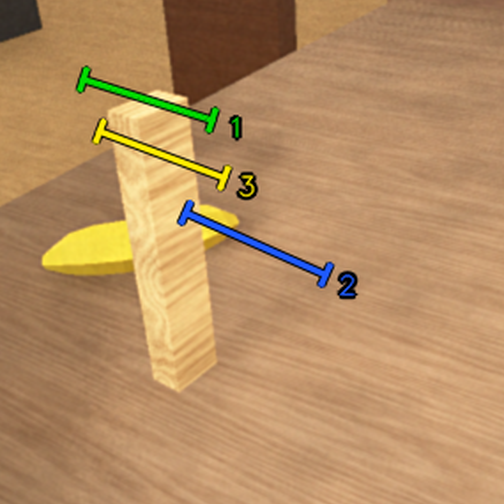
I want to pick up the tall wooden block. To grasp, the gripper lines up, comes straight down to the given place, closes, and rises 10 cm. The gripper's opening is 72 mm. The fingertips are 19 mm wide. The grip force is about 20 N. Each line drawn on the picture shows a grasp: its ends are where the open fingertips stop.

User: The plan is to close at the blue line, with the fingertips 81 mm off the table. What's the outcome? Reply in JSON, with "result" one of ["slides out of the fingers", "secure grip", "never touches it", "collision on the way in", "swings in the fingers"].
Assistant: {"result": "collision on the way in"}
